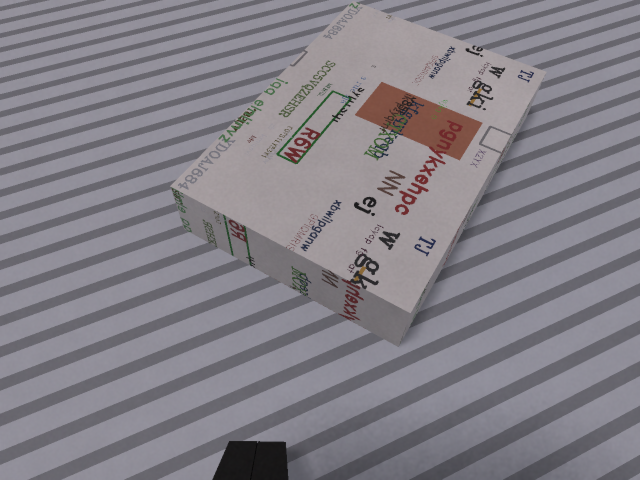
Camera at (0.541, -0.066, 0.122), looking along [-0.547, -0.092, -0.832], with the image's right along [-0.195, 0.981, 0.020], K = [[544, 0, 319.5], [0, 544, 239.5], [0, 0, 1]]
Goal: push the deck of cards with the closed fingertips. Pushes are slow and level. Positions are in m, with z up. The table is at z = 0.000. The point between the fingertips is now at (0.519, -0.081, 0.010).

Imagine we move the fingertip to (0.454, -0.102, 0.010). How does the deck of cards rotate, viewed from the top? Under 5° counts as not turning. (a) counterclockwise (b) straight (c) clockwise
c

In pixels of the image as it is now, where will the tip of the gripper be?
(243, 182)

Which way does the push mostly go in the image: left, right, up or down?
up

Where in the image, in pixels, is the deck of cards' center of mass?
(372, 147)

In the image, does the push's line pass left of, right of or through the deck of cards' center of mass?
Left of it
